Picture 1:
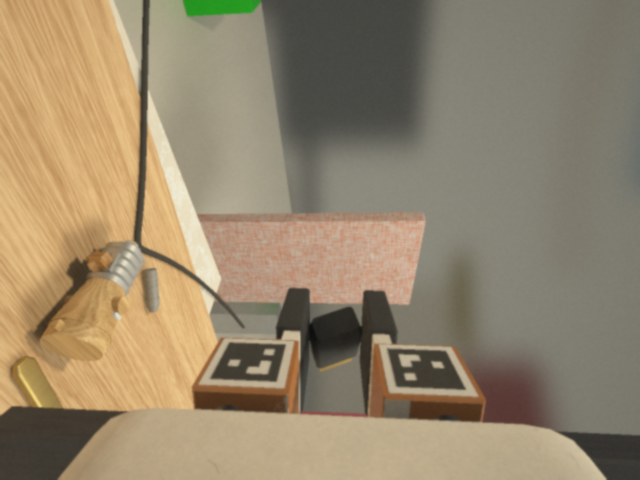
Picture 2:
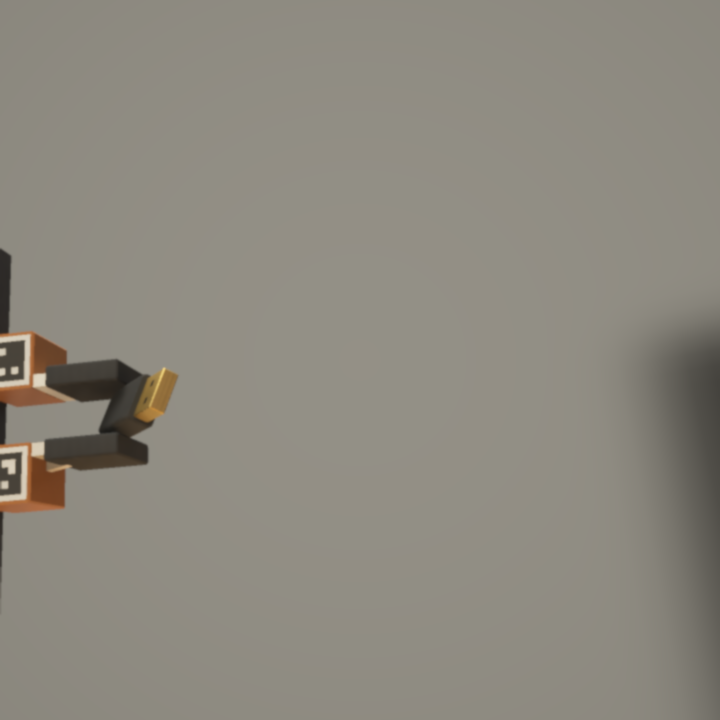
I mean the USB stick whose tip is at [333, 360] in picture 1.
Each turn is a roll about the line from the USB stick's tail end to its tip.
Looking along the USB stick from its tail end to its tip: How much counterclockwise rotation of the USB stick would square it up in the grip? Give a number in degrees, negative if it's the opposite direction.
-21
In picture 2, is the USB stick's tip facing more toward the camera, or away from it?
toward
